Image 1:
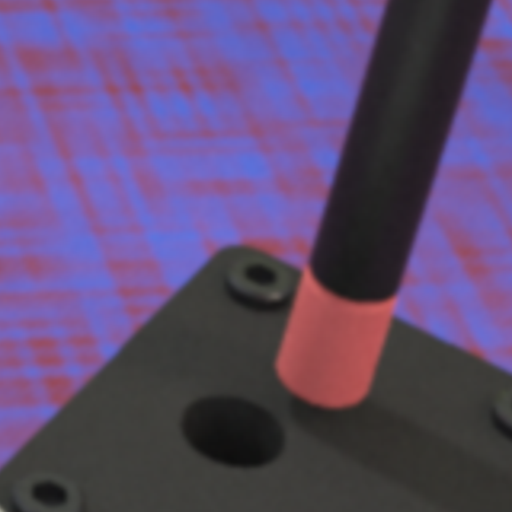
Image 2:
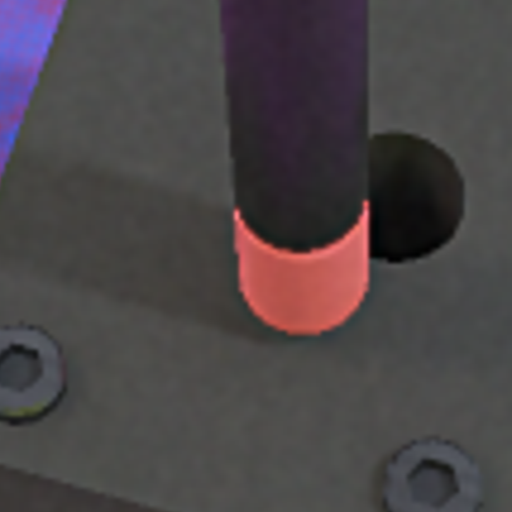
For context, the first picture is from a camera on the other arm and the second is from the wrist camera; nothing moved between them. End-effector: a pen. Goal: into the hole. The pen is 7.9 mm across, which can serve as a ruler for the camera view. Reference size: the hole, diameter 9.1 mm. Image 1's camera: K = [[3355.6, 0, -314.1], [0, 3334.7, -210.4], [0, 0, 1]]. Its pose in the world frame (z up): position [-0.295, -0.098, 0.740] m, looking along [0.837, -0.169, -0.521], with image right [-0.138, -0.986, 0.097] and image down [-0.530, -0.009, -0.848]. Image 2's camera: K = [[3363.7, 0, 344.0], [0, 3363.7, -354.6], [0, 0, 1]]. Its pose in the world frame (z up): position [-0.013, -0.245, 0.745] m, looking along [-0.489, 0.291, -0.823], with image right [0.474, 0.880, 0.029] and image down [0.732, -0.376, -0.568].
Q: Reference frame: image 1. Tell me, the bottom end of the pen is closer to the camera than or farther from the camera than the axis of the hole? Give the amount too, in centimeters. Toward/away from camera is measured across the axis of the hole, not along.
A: Farther, 0.65 cm
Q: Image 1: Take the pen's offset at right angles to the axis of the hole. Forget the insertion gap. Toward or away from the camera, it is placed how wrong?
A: Too far away from the camera
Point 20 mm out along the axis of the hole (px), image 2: [409, 49]
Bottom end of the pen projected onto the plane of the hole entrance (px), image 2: [303, 294]
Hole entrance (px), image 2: [394, 196]
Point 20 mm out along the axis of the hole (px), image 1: [277, 250]
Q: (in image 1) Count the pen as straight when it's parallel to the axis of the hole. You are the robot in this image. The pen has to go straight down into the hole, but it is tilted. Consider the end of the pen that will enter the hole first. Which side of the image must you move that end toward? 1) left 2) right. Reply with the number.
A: 2
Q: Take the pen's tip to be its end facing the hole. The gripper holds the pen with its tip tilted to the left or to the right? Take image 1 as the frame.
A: The tip is tilted to the left.
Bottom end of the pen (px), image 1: [320, 383]
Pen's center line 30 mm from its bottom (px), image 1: [404, 111]
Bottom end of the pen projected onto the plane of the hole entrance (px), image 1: [314, 403]
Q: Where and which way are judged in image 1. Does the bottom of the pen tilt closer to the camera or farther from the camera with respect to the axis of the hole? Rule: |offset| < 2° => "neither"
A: neither
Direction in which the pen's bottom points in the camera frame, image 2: [0.01, 0.57, 0.82]
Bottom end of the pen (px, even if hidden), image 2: [304, 279]
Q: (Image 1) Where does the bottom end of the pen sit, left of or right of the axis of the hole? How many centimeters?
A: Right, 0.61 cm
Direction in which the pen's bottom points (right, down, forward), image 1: [-0.13, 0.84, 0.53]
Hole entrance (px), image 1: [233, 431]
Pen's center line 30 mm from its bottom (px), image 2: [295, 52]
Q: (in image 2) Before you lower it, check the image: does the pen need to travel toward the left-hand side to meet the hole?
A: No
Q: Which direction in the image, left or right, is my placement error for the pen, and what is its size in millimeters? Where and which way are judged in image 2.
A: Left, 5.3 mm
